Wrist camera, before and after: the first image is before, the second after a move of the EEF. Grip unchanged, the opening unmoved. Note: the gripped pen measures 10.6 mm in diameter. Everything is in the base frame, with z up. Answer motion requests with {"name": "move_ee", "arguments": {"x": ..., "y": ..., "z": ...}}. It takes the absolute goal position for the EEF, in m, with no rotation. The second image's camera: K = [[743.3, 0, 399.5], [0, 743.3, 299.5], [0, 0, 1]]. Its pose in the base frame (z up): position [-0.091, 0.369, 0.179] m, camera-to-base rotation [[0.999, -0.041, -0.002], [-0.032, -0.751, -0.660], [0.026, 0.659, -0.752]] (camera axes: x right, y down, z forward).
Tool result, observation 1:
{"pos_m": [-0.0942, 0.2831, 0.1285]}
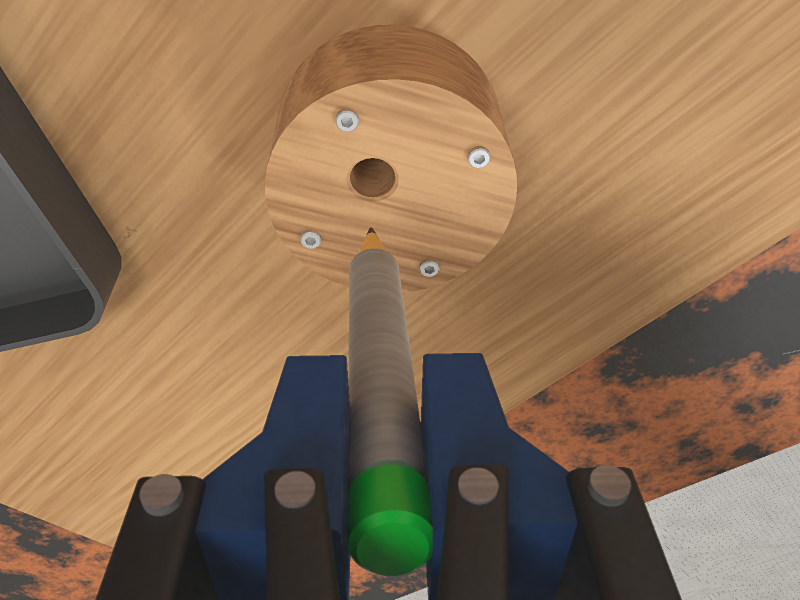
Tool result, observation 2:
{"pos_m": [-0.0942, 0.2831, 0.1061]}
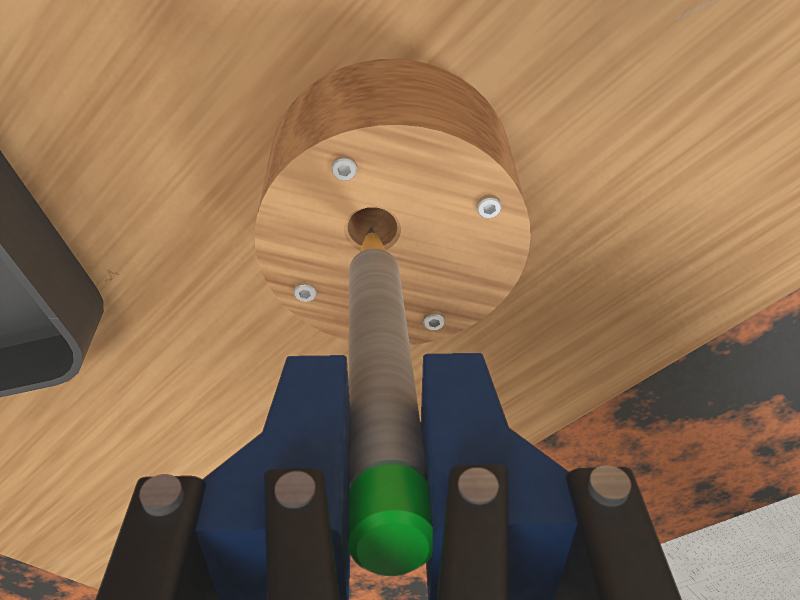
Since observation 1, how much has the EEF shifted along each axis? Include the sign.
[0.0000, 0.0000, -0.0224]
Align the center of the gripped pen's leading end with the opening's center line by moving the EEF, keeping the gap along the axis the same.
{"name": "move_ee", "arguments": {"x": -0.0939, "y": 0.2827, "z": 0.1061}}
